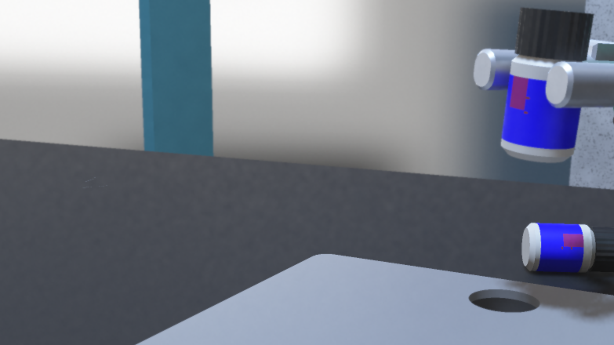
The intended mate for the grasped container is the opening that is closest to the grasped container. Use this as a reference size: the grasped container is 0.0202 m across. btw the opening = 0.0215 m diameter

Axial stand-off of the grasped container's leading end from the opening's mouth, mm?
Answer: 45 mm
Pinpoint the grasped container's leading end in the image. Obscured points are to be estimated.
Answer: [536, 155]
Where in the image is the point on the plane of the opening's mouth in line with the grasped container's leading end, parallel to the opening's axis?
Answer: [523, 309]
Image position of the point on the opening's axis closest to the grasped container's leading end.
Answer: [515, 151]
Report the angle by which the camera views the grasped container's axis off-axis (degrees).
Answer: 79 deg
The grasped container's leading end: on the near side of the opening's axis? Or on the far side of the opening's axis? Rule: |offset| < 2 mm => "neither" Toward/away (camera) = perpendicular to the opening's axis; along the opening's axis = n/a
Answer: Near side
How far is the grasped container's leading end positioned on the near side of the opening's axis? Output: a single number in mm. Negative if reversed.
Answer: +7
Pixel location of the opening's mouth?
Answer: [504, 300]
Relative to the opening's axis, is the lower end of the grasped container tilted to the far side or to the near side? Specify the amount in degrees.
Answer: Far side, 4 deg
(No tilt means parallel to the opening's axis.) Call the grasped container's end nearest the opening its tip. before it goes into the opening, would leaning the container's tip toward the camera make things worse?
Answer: no
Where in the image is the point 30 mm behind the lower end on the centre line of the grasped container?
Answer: [551, 46]
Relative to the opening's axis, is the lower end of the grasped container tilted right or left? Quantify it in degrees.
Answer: Left, 3 deg
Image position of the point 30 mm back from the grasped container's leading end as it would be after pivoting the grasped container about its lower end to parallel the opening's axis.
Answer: [544, 45]
